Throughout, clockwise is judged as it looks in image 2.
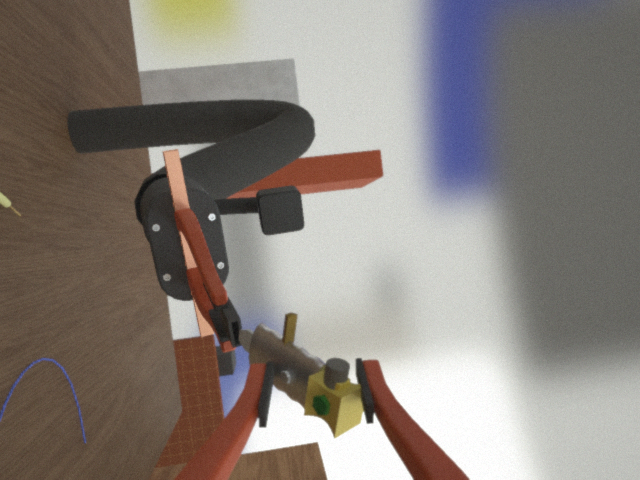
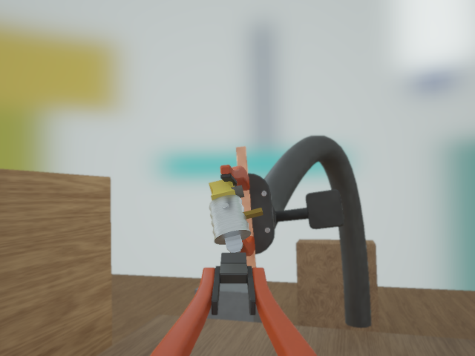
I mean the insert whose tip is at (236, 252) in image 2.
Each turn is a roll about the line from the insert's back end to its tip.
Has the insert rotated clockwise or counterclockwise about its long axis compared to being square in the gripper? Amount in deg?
counterclockwise, 12.9 deg
